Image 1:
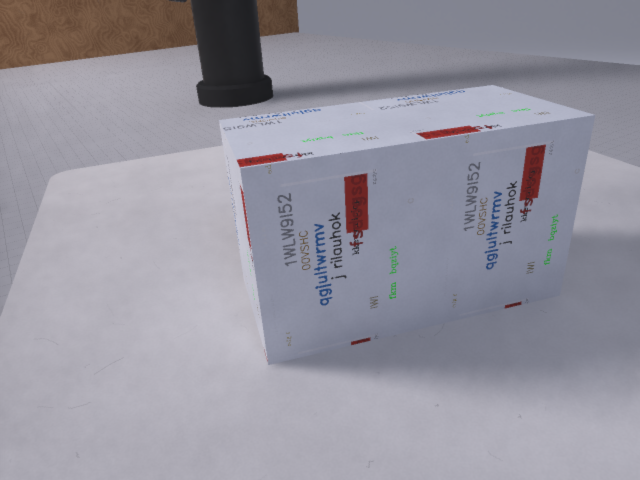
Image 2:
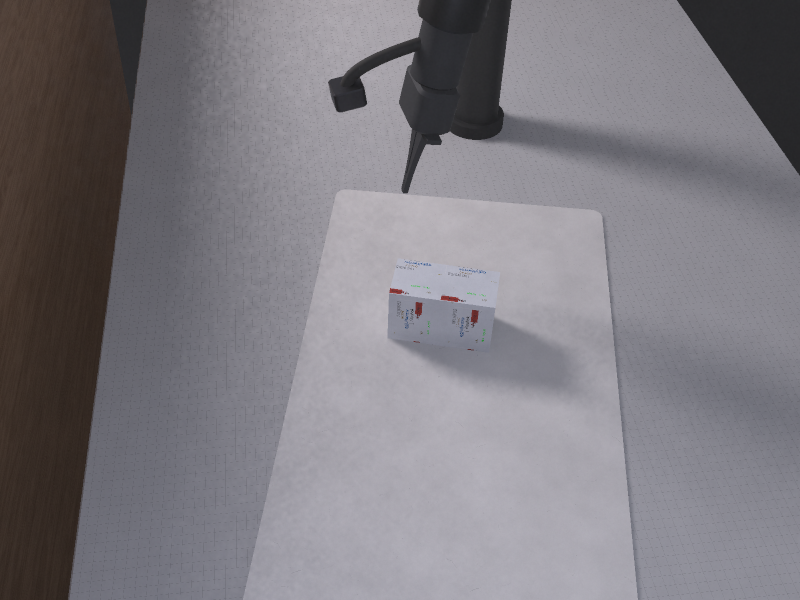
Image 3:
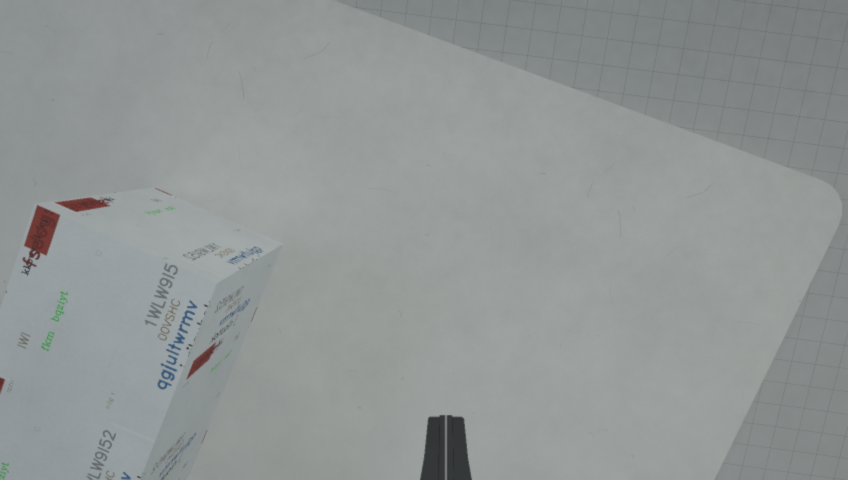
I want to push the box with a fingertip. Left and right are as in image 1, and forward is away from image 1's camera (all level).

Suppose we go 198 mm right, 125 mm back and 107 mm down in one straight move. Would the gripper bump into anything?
Yes.
